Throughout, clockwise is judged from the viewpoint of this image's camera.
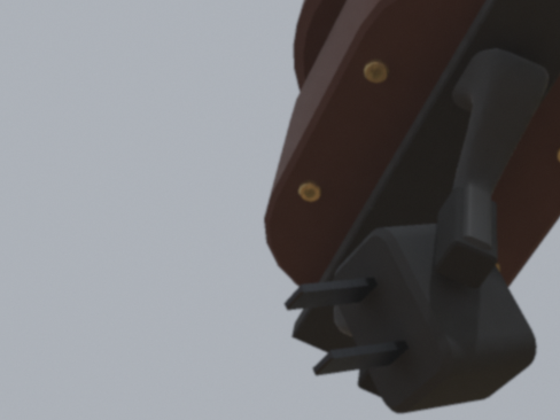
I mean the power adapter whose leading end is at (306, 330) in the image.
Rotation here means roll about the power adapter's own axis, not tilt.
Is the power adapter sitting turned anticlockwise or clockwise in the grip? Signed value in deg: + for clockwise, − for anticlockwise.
11
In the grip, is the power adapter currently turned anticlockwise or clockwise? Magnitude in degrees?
clockwise, 11 deg
